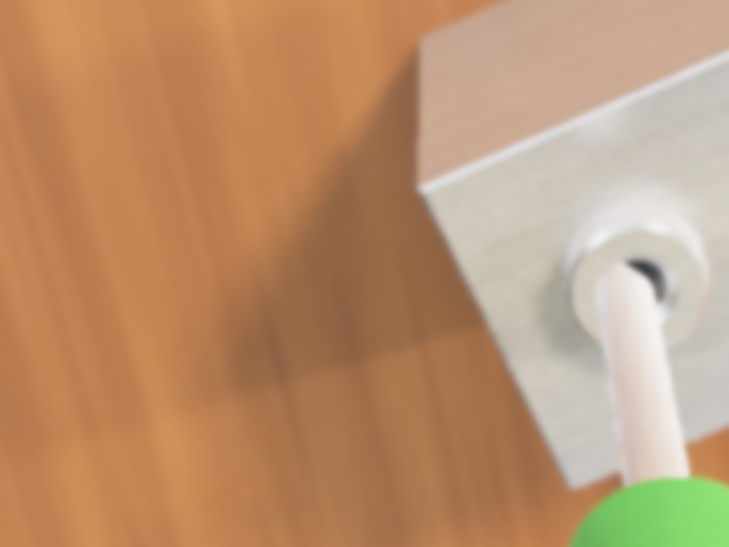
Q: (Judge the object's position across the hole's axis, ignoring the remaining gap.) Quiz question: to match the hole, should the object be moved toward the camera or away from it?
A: Away from it
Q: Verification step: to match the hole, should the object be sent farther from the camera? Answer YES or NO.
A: YES
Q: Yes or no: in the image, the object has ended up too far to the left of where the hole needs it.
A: Yes
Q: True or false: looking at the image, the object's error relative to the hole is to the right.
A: False
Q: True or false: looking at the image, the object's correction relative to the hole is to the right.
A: True
